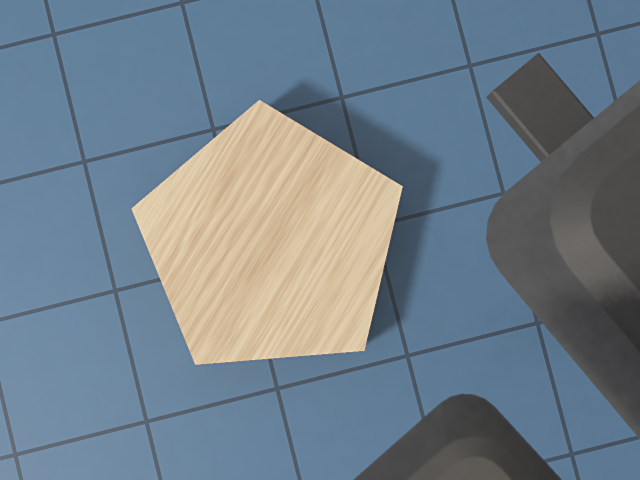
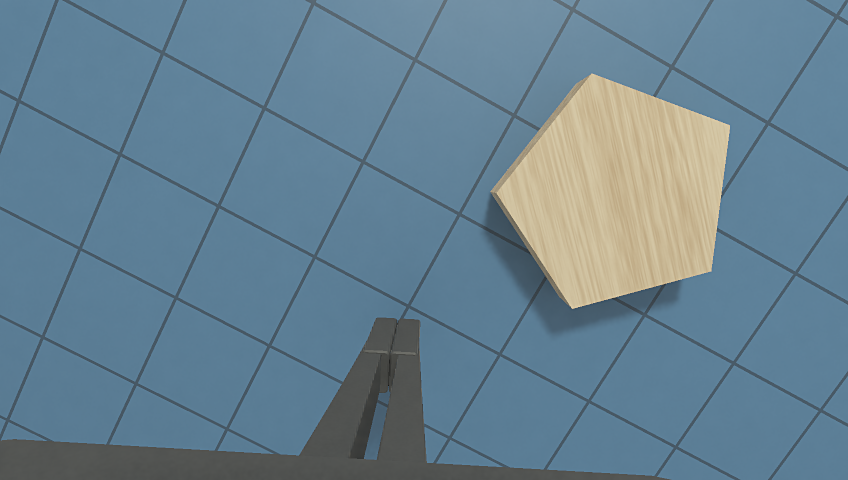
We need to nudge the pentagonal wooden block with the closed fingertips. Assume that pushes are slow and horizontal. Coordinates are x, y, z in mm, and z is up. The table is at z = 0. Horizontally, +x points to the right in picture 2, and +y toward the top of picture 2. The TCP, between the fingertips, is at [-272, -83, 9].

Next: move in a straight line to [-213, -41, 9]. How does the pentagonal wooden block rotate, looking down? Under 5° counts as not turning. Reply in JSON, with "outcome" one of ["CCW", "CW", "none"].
{"outcome": "none"}
